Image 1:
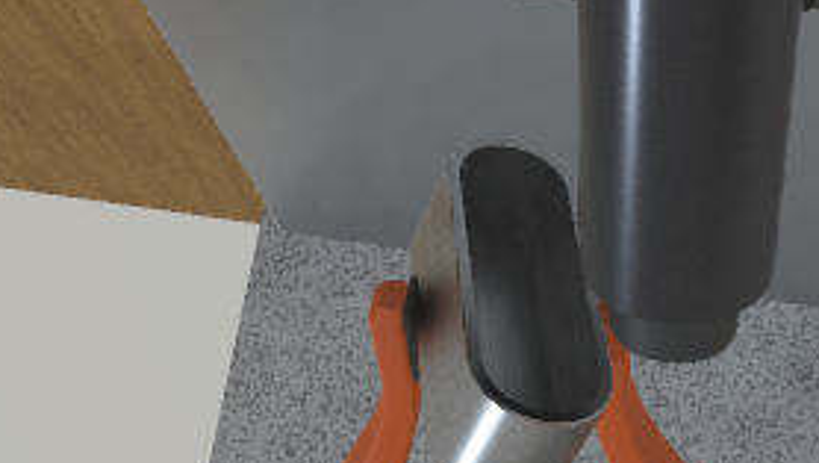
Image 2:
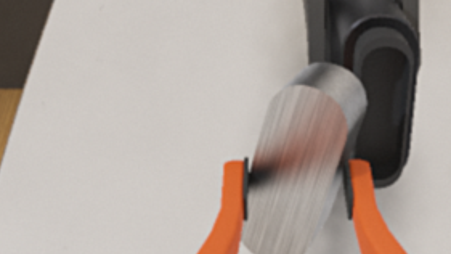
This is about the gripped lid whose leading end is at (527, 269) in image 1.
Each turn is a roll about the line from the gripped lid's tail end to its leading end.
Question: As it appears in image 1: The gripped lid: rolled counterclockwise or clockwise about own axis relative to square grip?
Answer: counterclockwise
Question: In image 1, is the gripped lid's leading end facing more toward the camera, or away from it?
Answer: toward
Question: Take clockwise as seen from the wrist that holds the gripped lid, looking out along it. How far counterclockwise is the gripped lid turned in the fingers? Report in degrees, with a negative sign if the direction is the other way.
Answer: -15
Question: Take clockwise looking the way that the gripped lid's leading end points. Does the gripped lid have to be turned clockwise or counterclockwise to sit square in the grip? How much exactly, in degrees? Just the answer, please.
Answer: counterclockwise, 15°
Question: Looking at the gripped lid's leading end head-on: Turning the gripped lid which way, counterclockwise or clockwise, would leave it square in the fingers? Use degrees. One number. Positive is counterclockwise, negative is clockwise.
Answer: -15
